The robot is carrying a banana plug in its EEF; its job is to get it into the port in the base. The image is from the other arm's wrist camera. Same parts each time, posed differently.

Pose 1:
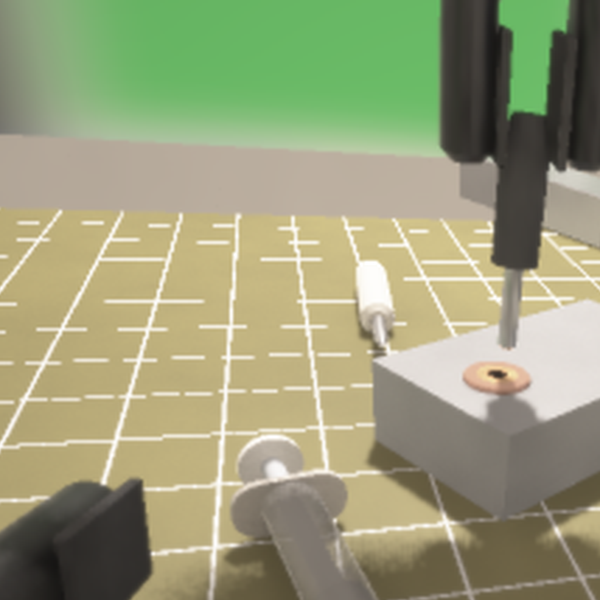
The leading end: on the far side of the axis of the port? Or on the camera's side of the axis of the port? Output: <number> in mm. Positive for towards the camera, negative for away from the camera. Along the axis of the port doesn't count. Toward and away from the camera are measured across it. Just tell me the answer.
-0.6
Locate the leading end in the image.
(506, 347)
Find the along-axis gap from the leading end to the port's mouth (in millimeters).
6.2

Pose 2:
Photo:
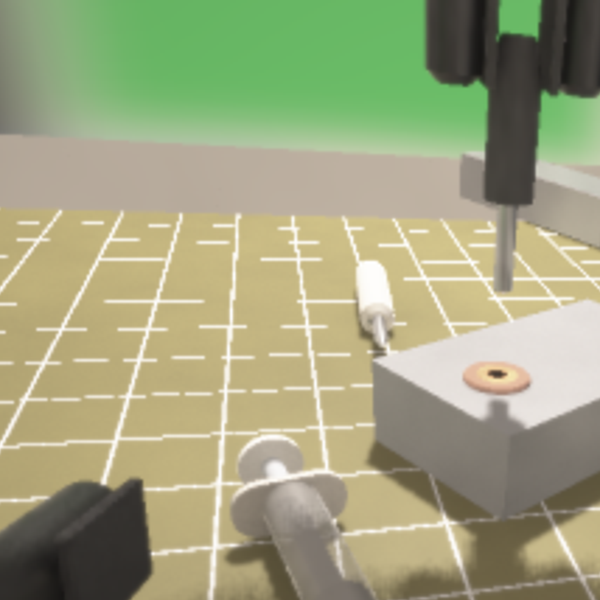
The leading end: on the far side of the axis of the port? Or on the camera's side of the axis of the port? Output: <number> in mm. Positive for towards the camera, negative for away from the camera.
0.0
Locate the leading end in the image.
(502, 291)
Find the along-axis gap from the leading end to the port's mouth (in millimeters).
18.5

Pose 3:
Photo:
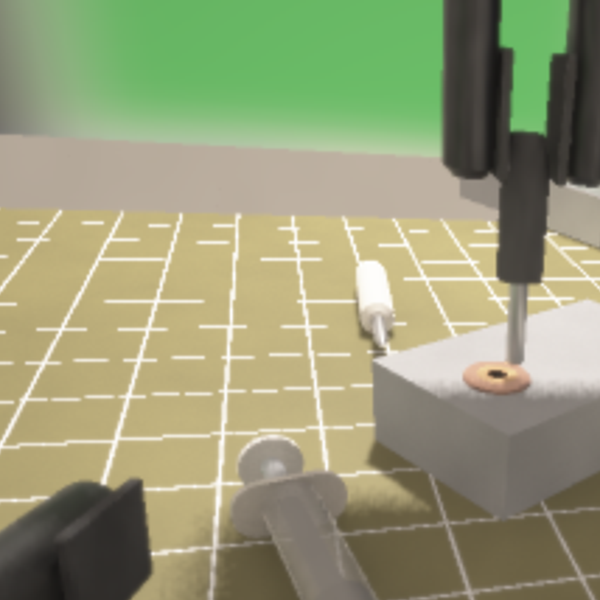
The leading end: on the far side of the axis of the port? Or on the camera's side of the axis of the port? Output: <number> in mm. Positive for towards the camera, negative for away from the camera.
0.3
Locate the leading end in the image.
(514, 363)
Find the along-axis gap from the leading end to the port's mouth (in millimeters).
2.9

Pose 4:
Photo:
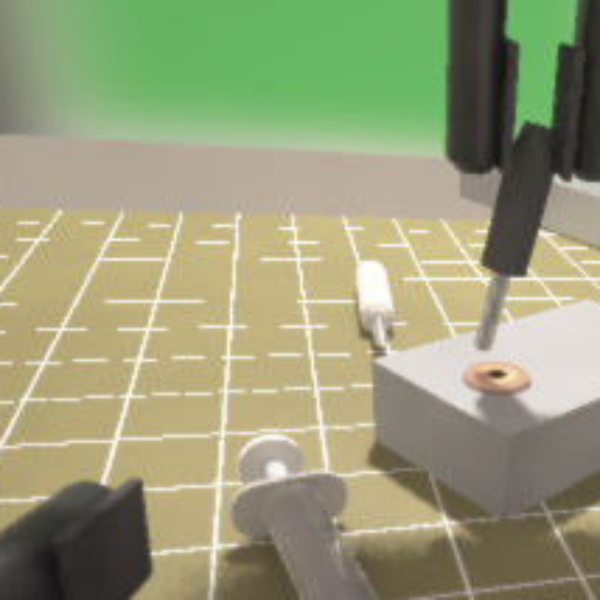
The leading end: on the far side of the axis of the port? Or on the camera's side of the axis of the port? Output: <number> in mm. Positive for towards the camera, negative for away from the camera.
-1.5
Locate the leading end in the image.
(482, 348)
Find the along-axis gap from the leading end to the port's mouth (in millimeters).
5.0

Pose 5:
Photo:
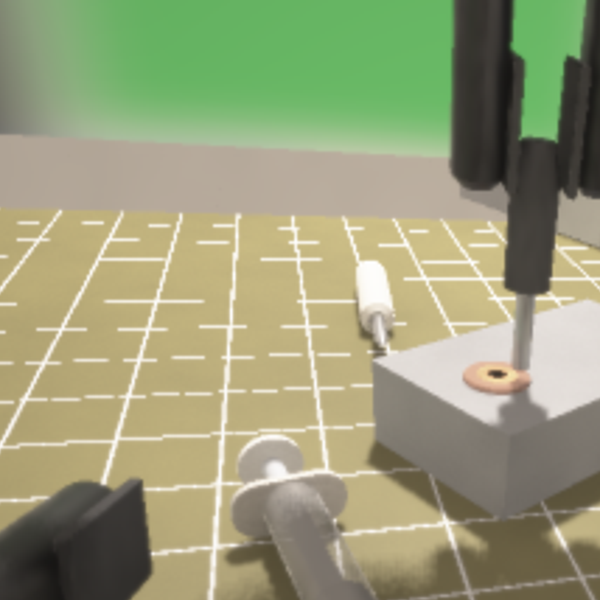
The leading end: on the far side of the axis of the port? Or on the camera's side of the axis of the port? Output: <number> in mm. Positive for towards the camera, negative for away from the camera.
1.8
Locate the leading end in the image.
(520, 369)
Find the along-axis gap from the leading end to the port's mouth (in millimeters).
2.5

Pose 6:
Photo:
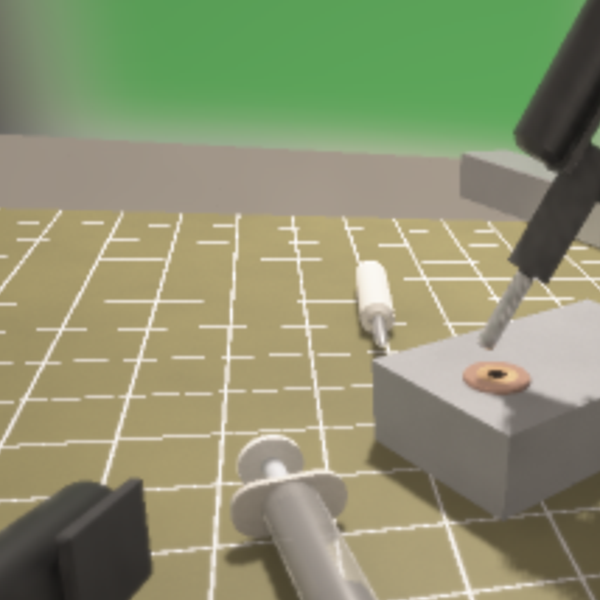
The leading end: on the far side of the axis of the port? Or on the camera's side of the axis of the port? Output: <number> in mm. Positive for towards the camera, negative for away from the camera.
0.3
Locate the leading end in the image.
(483, 347)
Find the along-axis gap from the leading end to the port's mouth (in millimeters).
6.2

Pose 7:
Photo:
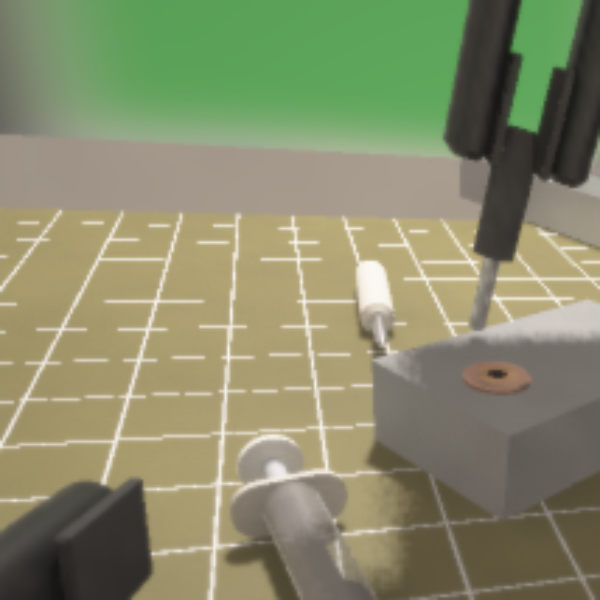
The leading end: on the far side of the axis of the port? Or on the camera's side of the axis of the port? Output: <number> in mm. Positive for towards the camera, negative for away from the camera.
-23.2
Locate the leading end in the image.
(476, 328)
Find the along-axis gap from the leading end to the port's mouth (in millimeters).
0.9
